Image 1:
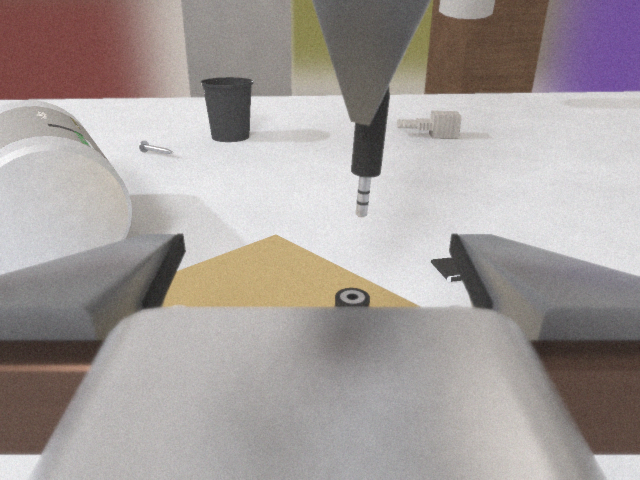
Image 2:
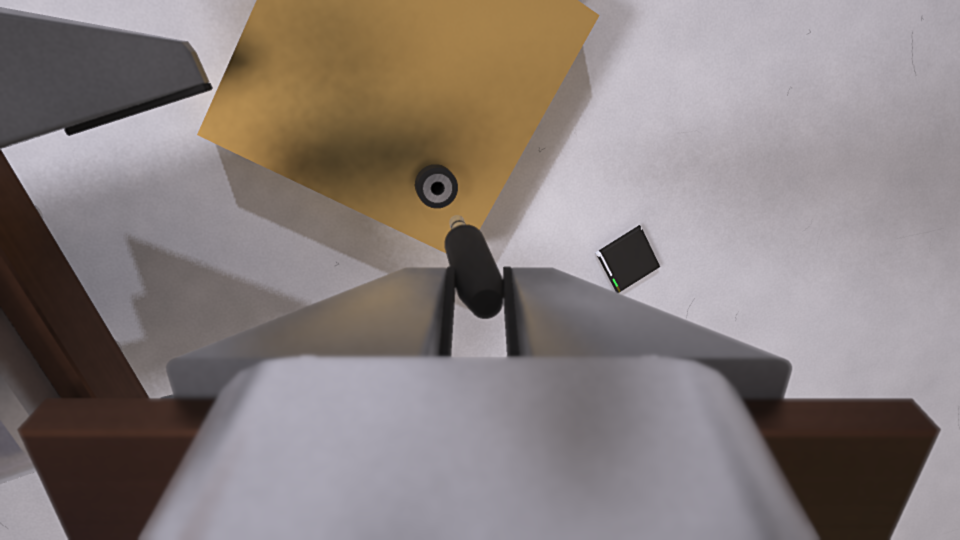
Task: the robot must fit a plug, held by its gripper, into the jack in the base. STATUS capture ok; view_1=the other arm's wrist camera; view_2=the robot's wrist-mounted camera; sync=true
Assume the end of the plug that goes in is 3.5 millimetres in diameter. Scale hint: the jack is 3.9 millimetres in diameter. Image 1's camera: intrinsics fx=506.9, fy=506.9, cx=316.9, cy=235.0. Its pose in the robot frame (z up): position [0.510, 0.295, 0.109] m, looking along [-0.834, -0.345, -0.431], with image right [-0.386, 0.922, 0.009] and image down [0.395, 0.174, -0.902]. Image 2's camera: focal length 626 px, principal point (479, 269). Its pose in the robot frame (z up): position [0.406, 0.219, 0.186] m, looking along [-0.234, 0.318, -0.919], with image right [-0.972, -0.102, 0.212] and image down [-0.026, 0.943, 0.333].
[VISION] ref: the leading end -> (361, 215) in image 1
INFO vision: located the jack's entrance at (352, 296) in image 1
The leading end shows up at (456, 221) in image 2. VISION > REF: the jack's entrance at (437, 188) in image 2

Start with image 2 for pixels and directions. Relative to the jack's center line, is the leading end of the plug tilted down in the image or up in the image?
up
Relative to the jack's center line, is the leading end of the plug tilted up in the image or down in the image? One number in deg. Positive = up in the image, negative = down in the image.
+3
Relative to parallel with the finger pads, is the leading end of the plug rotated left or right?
left
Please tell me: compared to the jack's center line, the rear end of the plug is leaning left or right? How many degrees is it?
4° left
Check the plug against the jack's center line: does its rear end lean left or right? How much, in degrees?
4° left
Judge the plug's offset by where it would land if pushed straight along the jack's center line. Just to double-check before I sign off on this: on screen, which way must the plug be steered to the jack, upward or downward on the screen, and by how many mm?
Upward, 1.5 mm
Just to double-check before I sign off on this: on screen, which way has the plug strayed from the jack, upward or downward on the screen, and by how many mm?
Downward, 1.5 mm
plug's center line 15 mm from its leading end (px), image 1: (366, 168)
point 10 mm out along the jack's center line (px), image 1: (353, 269)
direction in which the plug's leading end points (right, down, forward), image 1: [-0.05, 0.87, 0.50]
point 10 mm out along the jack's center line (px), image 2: (443, 196)
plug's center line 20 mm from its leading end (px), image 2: (468, 254)
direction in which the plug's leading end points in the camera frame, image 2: [-0.15, -0.39, 0.91]
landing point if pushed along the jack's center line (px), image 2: (437, 193)
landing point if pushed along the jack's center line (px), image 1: (357, 297)
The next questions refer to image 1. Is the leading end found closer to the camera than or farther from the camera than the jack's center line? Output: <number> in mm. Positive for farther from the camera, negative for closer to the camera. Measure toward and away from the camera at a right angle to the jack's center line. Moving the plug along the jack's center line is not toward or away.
-0.3
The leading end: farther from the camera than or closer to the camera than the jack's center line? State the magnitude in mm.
0.3 mm closer
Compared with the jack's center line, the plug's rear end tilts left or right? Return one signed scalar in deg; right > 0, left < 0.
+3
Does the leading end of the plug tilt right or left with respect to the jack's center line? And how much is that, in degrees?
3° left
